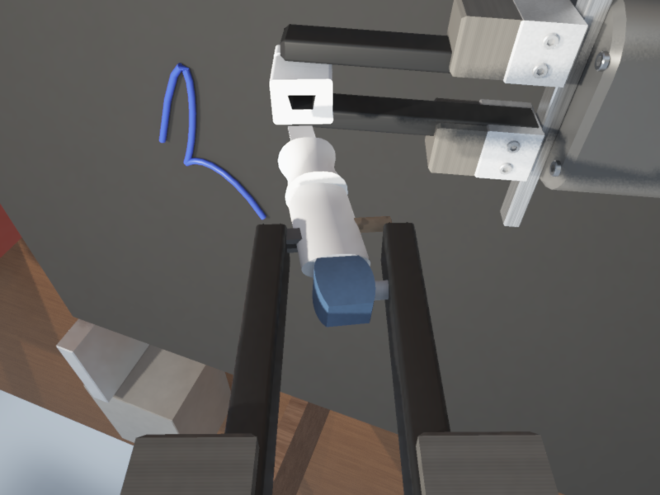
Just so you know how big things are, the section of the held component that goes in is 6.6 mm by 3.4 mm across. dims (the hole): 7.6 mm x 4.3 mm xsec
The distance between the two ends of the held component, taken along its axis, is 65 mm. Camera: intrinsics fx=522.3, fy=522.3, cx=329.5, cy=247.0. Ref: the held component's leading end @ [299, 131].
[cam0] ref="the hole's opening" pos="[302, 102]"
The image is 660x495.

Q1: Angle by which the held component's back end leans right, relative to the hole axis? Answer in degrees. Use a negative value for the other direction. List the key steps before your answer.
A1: Leading end at [299, 131]
50 mm back along its center line: [333, 256]
If it were straight, that would be at [289, 266]
The difference has a component of 43.3 px right
At about 4.96 px/mm, that's 43.3 / 4.96 = 8.7 mm
Its back end leans asin(8.7 / 50) = 10° that way, so its leading end points left
So: 10

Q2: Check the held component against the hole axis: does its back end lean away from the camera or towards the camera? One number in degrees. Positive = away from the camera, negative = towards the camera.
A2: -3

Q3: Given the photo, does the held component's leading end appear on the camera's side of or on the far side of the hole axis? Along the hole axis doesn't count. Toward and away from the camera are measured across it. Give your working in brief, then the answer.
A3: Leading end at [299, 131], hole at [302, 102]
Gap along the axis ≈ 9.9 mm
Pushed straight in, it lands at [300, 112]
Its miss has a component of 9.9 px away from the camera
Scale that way ≈ 3.19 px/mm
Offset = 9.9 / 3.19 = 3.1 mm
So: far side
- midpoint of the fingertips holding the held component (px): [335, 239]
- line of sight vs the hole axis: 29 deg
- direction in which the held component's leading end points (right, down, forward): [-0.18, -0.66, 0.73]
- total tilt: 11 deg
